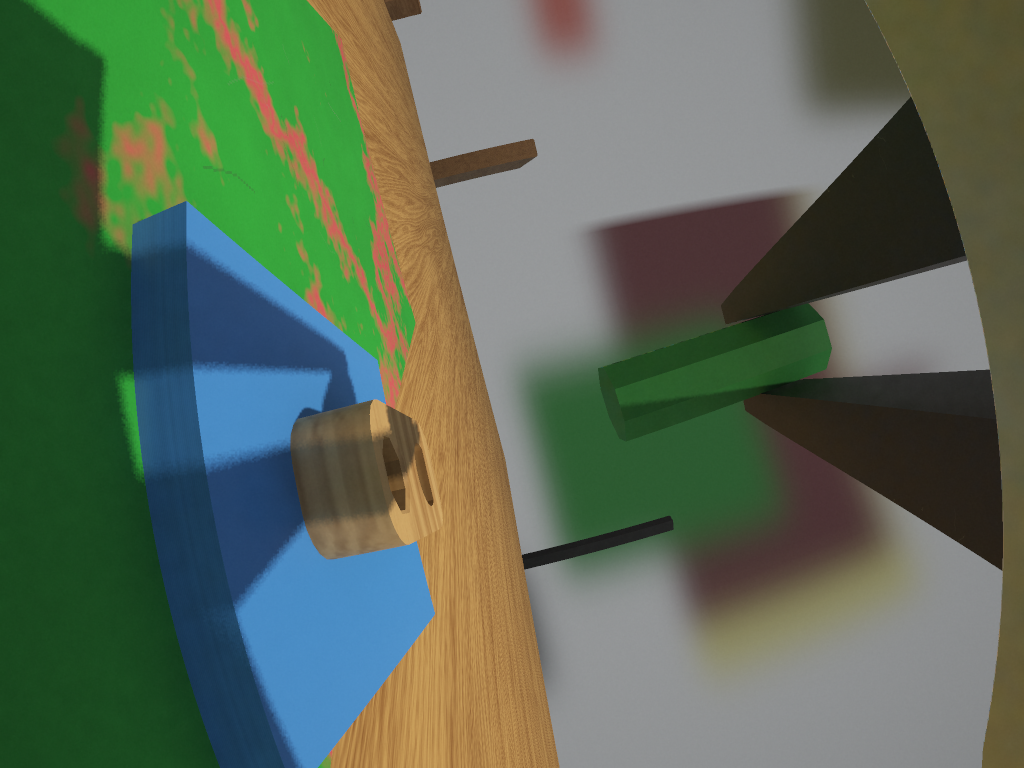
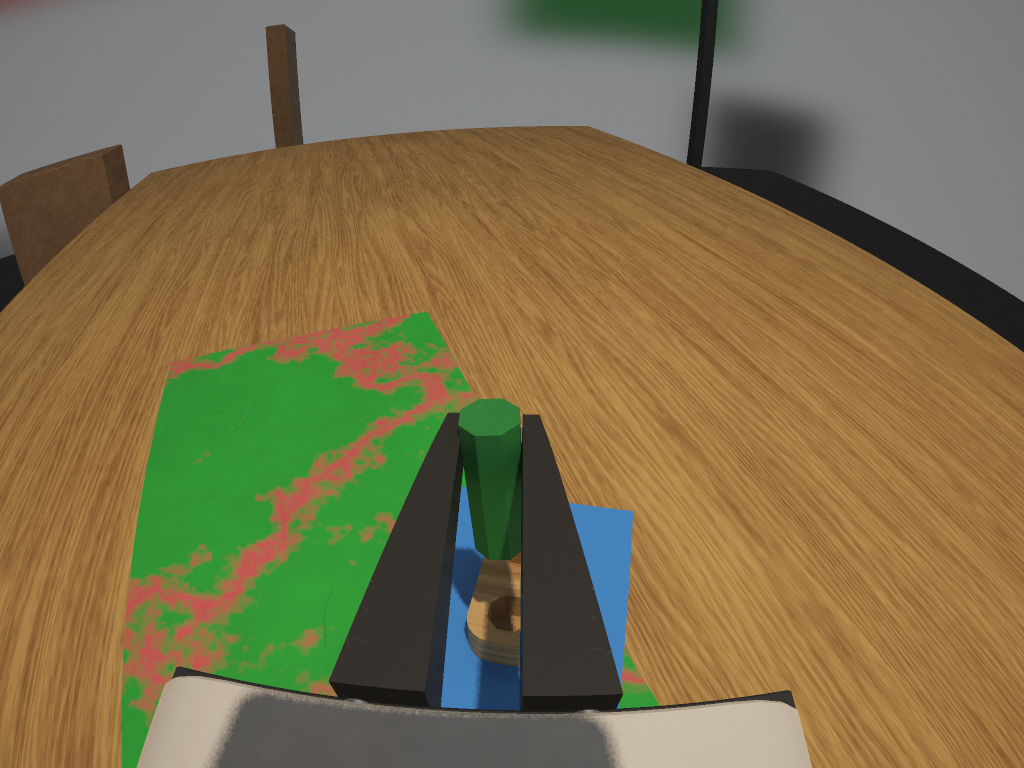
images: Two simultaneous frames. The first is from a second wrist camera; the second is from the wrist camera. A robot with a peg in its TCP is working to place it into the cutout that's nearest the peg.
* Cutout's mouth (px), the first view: (397, 472)
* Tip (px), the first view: (611, 404)
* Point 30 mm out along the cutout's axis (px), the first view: (541, 437)
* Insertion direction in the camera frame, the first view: [-0.97, 0.24, -0.01]
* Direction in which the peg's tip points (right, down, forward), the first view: [-0.95, 0.30, -0.02]
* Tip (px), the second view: (500, 540)
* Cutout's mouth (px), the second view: (509, 611)
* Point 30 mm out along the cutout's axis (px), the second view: (510, 564)
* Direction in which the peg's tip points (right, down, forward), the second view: [0.04, 0.83, 0.56]
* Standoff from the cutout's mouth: 45.0 mm
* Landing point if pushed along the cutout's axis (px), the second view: (500, 617)
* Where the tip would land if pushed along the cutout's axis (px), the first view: (390, 458)
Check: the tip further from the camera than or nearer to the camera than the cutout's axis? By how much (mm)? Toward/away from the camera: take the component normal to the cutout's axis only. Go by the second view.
2.4 mm nearer
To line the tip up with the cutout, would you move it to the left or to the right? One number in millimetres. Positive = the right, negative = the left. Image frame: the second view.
3.3
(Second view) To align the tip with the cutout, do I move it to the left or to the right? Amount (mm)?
3.3 mm right
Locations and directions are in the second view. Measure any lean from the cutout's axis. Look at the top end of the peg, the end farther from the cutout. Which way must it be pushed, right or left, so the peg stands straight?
Right
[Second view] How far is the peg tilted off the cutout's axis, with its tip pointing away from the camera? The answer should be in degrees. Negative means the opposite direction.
-1
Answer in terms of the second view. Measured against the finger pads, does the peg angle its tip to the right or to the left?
Right
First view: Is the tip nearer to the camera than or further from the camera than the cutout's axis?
Nearer
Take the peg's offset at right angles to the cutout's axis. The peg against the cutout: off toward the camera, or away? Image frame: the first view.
toward the camera
